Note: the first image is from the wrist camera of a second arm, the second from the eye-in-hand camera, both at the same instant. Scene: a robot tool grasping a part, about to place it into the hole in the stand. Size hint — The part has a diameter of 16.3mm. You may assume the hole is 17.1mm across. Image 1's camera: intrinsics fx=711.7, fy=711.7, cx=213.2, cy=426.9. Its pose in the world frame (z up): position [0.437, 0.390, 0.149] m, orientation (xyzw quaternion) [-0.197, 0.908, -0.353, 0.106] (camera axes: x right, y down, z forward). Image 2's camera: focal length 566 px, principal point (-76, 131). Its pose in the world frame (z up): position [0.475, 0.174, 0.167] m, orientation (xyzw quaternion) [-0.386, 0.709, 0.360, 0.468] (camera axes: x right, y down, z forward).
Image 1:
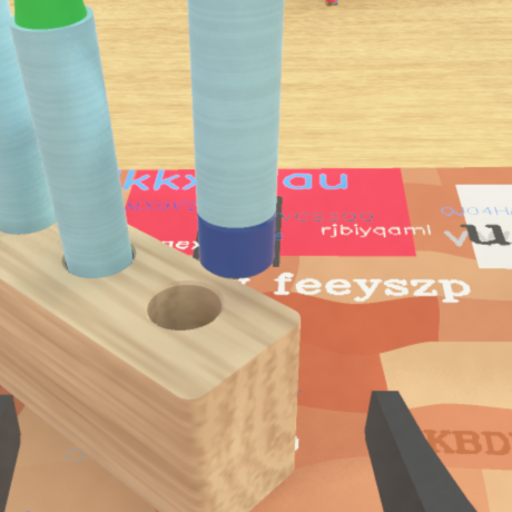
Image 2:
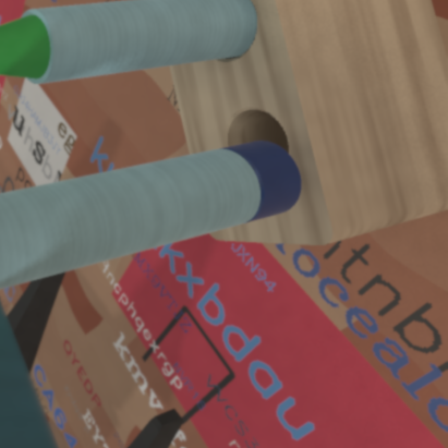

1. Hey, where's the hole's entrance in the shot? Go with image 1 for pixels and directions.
(184, 304)

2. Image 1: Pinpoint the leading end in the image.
(236, 260)

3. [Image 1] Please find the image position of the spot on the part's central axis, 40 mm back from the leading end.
(235, 66)

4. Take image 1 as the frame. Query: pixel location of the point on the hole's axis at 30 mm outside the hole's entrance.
(171, 180)

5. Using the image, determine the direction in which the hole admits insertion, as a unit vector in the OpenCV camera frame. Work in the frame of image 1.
[0.05, 0.68, 0.73]

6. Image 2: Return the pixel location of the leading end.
(268, 176)

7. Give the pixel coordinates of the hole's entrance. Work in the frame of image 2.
(254, 144)

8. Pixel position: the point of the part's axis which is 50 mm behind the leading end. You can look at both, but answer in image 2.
(78, 221)

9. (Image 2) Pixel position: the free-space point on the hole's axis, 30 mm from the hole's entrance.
(153, 165)

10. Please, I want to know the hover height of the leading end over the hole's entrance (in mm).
9.3 mm

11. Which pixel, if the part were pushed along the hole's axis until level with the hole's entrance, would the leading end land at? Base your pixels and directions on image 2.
(299, 169)

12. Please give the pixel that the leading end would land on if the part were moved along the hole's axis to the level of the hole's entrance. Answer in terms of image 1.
(237, 295)

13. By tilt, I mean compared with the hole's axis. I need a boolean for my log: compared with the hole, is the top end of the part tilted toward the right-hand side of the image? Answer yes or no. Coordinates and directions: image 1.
yes

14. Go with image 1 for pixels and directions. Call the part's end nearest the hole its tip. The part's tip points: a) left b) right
a

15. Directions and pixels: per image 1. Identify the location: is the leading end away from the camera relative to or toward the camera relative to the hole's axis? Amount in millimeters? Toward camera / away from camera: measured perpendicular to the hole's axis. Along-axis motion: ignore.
Away, 2.0 mm

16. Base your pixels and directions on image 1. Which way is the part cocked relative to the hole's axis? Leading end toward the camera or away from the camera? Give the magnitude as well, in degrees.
Toward, 1 degree

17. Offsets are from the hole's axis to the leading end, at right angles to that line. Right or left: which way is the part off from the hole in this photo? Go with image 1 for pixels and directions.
It's off to the right.

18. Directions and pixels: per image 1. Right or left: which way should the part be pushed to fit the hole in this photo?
It should be pushed to the left.

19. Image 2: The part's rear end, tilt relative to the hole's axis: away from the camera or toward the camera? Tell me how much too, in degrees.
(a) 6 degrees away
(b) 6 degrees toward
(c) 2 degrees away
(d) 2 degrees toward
d
